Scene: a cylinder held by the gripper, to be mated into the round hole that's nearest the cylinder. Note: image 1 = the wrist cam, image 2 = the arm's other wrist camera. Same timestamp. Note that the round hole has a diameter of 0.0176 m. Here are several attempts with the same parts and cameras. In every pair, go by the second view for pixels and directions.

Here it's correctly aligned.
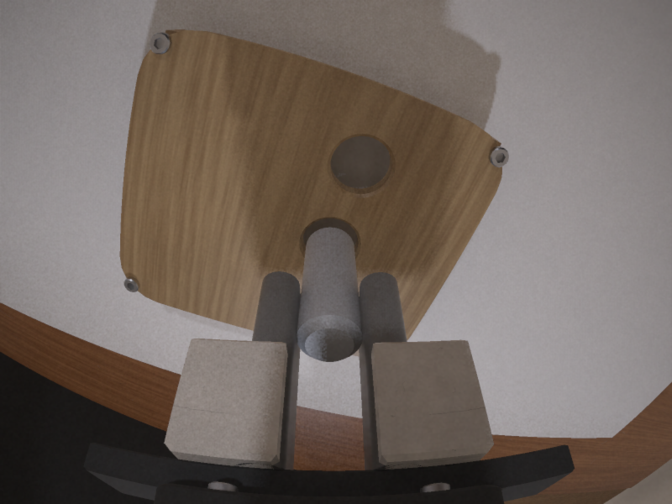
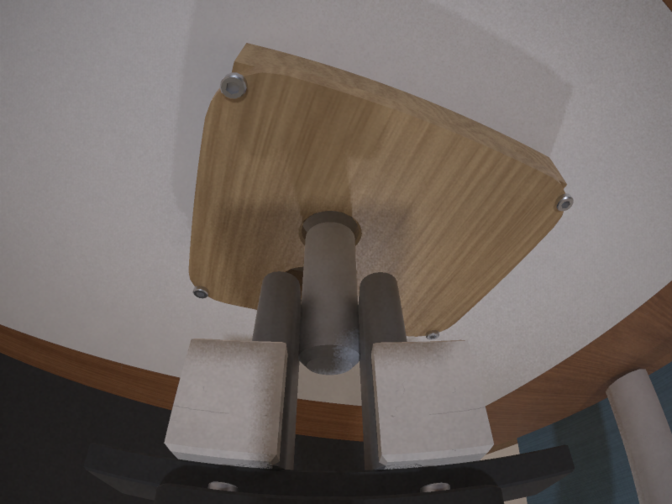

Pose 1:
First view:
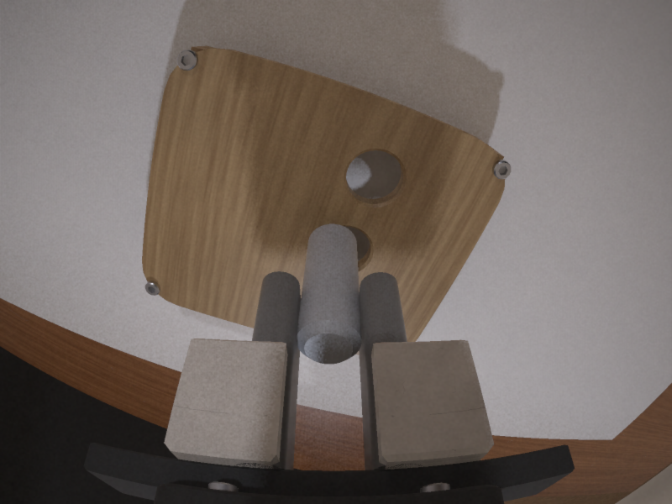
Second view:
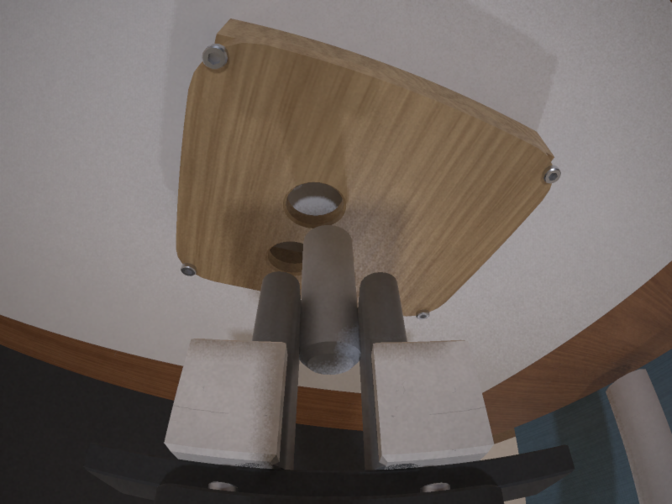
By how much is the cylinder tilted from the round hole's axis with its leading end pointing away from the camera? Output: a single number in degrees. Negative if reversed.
+5
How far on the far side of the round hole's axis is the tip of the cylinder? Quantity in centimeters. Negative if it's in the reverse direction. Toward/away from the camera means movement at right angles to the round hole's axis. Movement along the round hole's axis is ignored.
+0.74
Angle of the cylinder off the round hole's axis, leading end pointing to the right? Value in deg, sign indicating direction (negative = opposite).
-1
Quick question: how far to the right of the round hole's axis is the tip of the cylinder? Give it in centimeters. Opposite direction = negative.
+0.43
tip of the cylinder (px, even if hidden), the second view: (327, 238)
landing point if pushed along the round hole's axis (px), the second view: (327, 223)

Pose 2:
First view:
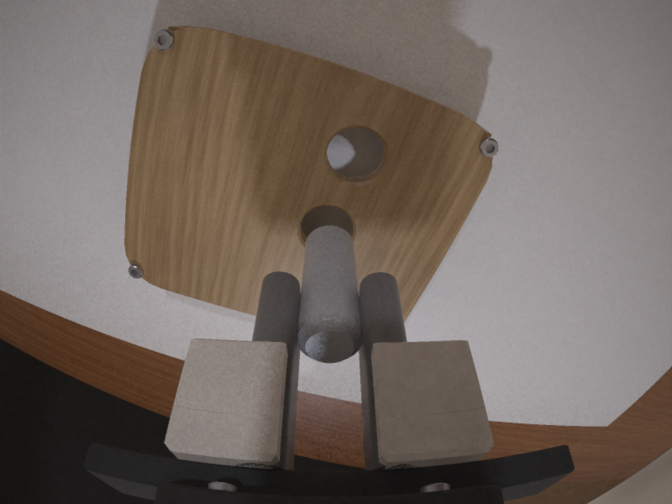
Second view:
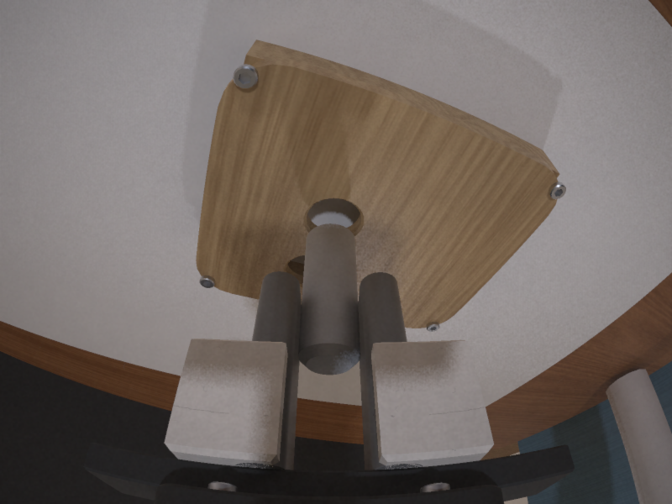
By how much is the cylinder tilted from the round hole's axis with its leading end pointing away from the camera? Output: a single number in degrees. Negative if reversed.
0
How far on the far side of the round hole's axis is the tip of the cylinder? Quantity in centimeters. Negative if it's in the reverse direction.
0.00
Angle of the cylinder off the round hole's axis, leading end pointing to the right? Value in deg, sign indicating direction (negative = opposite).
0
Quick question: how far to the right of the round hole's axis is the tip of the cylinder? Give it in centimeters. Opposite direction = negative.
-0.10
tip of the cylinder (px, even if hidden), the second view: (330, 237)
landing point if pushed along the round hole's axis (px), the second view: (330, 221)

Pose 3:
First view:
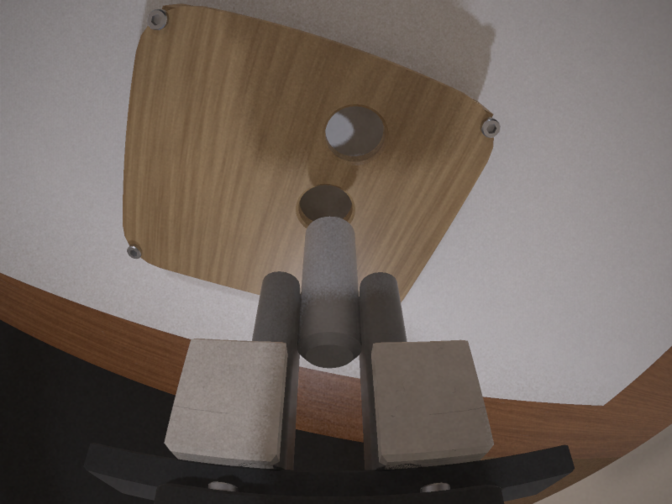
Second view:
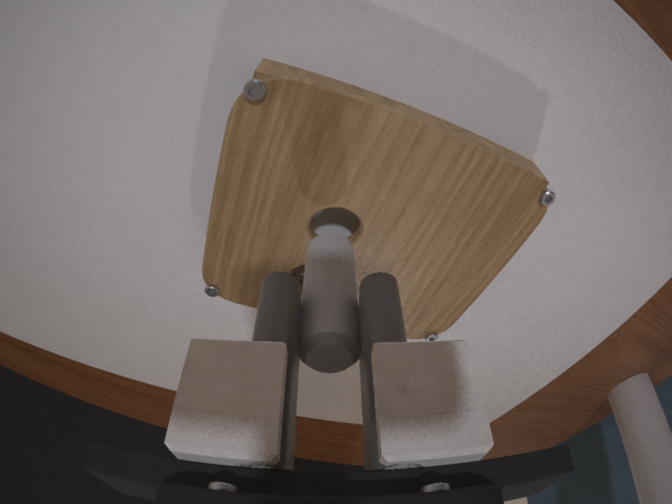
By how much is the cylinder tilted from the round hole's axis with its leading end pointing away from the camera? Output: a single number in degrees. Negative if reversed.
+6
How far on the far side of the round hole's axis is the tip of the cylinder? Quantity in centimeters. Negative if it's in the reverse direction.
-0.10
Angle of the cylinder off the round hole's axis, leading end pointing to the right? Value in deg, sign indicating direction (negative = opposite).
0
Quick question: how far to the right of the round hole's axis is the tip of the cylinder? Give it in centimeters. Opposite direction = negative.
-0.16
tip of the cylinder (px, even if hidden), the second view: (330, 249)
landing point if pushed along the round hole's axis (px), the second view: (330, 227)

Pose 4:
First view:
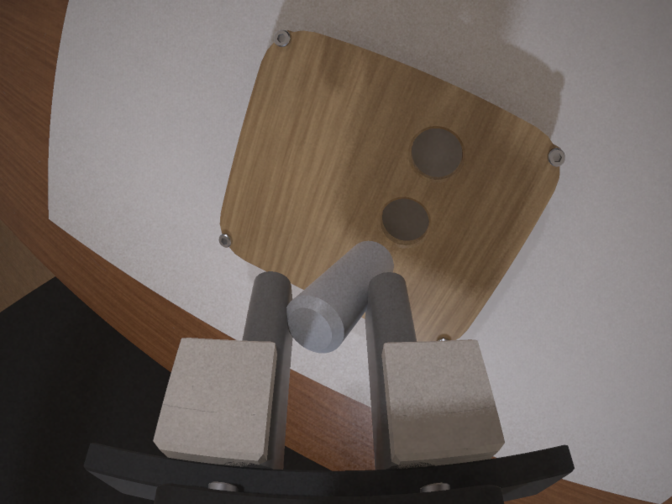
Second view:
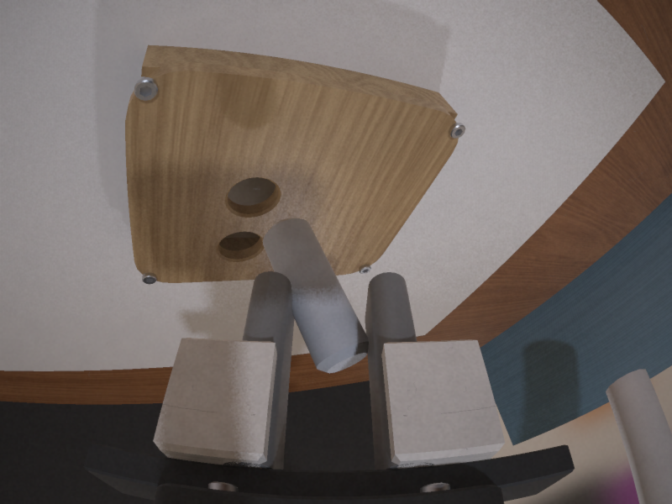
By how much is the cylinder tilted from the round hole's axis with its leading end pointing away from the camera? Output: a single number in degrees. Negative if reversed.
-4
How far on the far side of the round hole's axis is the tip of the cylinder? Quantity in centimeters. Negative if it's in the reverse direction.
-0.59
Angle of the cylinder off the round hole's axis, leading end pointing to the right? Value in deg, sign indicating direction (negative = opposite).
-8
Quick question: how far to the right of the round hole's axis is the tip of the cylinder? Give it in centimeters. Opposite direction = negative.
+0.73
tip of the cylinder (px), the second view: (284, 230)
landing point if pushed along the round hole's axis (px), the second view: (271, 181)
